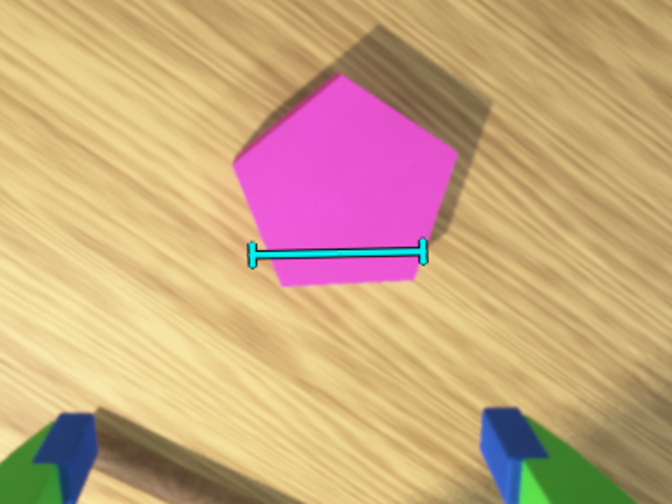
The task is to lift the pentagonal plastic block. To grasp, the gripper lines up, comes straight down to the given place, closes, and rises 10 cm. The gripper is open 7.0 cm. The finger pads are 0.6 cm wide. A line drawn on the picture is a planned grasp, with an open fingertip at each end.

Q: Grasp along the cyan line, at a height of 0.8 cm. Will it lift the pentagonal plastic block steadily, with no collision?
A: Yes.
